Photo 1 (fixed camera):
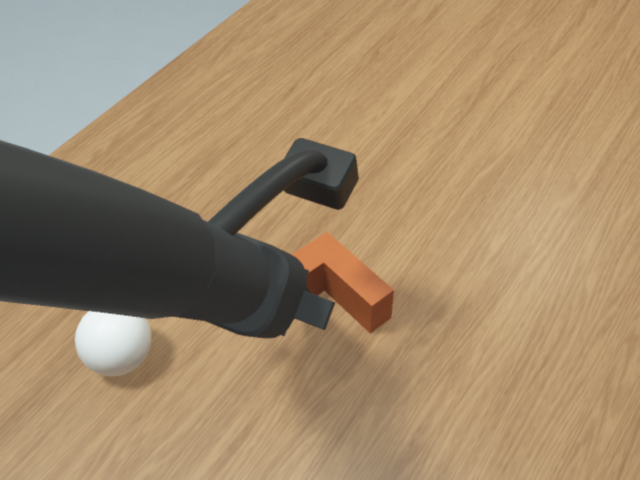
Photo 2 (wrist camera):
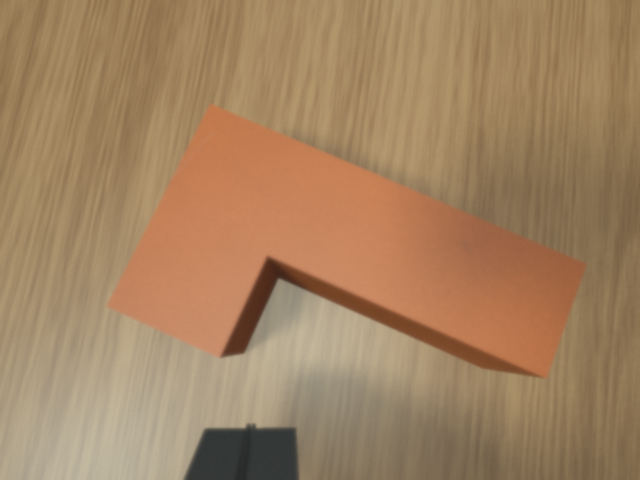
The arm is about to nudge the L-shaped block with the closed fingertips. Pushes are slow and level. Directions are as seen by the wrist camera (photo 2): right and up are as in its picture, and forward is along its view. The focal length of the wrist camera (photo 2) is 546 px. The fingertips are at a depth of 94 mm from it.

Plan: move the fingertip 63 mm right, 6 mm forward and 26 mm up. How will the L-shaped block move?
It slides, and turns counterclockwise by about 20° (seen from above).

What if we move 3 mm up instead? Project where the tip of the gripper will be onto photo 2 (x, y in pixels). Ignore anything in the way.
(253, 438)

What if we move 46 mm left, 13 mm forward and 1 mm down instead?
(26, 435)

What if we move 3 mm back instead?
(250, 462)
